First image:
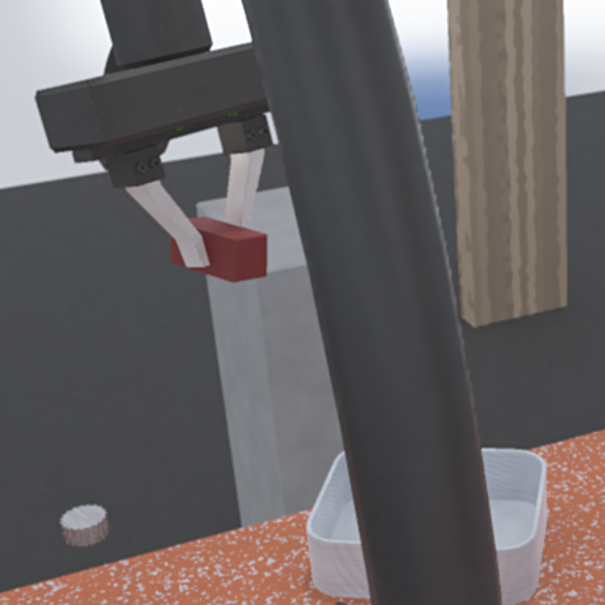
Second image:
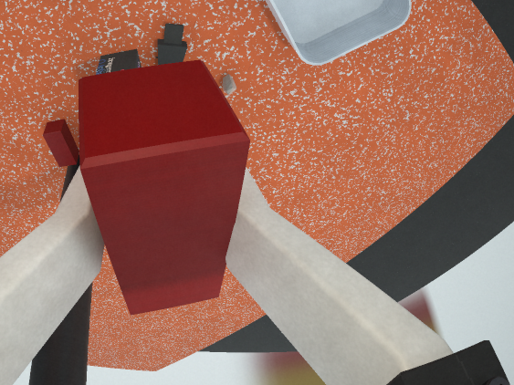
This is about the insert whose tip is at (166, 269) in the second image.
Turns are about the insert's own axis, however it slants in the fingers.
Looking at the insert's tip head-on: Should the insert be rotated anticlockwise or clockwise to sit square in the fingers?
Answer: anticlockwise
